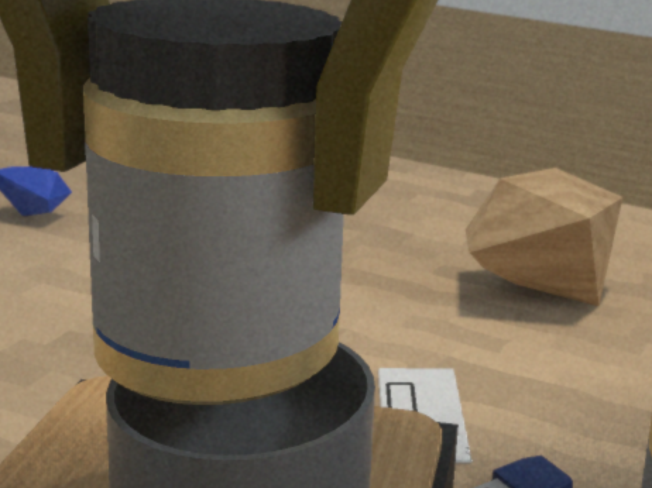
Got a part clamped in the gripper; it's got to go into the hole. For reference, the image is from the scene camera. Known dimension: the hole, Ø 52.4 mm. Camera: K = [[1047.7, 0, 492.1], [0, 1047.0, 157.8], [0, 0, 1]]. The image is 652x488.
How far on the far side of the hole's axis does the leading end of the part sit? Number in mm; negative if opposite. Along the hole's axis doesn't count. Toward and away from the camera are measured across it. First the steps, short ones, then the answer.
Leading end at (219, 347), hole at (244, 384)
Gap along the axis ≈ 5.4 mm
Pushed straight in, it lands at (219, 369)
Its miss has a component of 16.1 px away from the camera
Scale that way ≈ 2.35 px/mm
Offset = 16.1 / 2.35 = 6.9 mm
=> 6.9
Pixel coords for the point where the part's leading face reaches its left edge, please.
(105, 351)
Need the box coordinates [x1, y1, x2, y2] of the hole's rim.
[114, 327, 367, 454]
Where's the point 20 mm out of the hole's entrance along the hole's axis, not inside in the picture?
(245, 299)
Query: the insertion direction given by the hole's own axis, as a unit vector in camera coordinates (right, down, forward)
[-0.08, 0.95, 0.31]
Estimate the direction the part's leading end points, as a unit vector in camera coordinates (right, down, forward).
[-0.08, 0.95, 0.31]
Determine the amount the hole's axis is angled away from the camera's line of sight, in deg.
60 deg
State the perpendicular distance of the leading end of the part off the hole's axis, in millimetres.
8.6 mm
